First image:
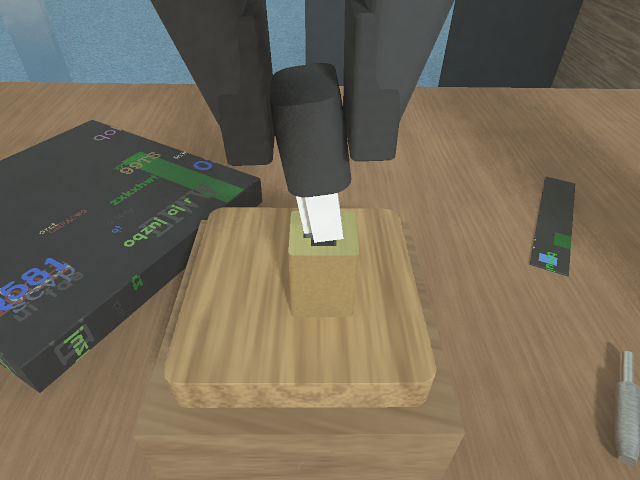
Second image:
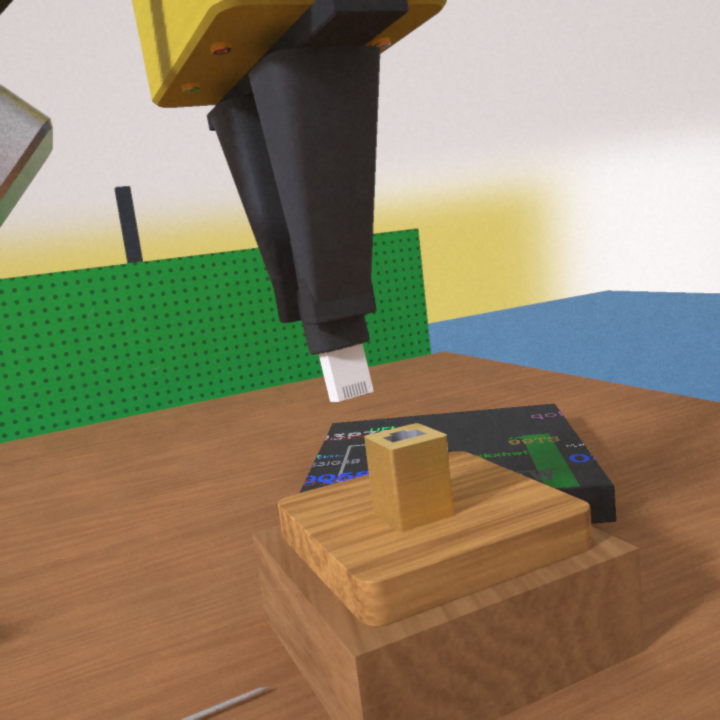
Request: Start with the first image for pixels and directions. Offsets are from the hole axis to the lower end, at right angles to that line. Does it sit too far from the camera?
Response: No.

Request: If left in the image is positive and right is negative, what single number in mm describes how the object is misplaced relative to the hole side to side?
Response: -1.0 mm

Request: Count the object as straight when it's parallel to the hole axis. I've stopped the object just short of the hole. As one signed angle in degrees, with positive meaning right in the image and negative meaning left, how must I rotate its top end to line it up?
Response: 9°

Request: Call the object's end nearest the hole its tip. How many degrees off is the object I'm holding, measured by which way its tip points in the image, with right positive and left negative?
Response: 9°

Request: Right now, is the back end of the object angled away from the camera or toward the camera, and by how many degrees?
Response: Toward the camera, 4 degrees
